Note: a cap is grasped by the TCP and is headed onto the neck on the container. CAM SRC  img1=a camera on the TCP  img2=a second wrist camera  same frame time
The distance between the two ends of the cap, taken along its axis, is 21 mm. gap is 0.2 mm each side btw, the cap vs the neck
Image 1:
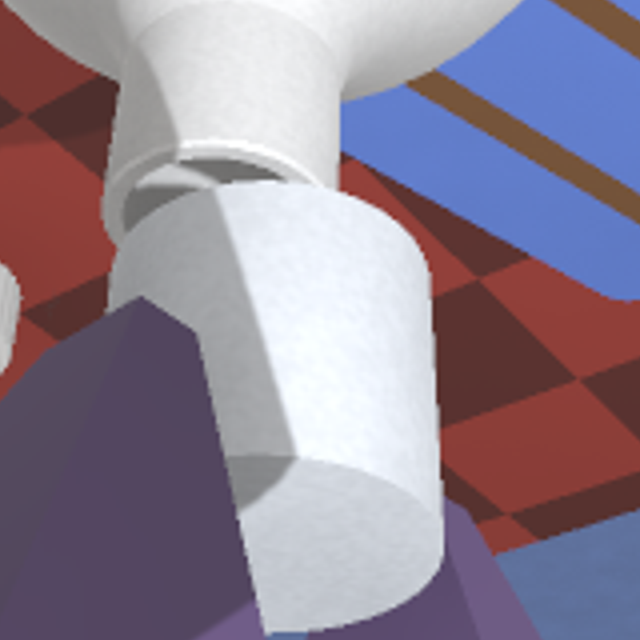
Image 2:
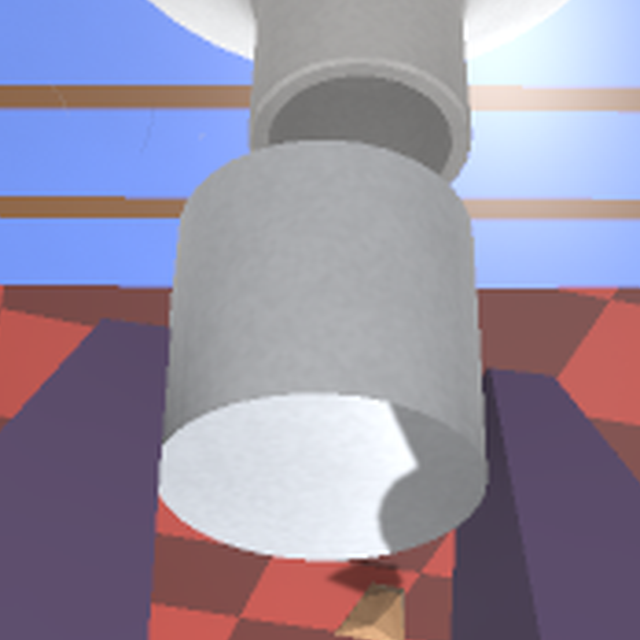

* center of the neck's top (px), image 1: (218, 223)
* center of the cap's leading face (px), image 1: (270, 286)
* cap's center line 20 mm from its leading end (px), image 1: (264, 534)
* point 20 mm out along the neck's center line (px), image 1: (198, 456)
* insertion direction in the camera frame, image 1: [0.03, -0.76, 0.65]
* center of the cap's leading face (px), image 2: (325, 238)
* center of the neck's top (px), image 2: (360, 144)
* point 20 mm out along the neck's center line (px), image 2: (360, 353)
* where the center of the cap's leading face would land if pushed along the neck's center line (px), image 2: (327, 175)
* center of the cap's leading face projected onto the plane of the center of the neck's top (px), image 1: (274, 214)

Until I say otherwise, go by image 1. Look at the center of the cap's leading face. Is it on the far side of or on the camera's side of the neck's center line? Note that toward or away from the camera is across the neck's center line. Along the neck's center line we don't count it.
camera's side

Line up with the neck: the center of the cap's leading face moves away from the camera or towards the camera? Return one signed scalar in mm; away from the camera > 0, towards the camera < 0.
1

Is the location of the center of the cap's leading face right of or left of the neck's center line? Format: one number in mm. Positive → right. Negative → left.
4

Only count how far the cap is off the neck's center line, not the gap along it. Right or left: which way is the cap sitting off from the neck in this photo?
right
